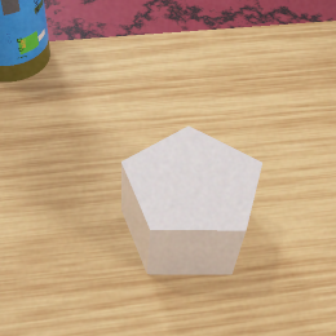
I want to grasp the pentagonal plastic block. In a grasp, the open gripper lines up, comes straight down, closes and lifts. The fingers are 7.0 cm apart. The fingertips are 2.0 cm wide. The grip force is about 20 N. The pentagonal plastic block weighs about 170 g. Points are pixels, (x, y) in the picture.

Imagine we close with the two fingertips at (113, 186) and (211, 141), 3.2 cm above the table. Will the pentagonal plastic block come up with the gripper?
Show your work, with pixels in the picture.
Way in: clear.
The fingers overlap it by 1.3 cm from their tips.
Width at the pads: 5.9 cm
Once gripped, the pads press on it about 20° from head-on.
Weight: about 170 g
Center of mass: (189, 204), 2.8 cm horizontally from the middle of where it's gripped
The pads can hold that.
Answer: Yes
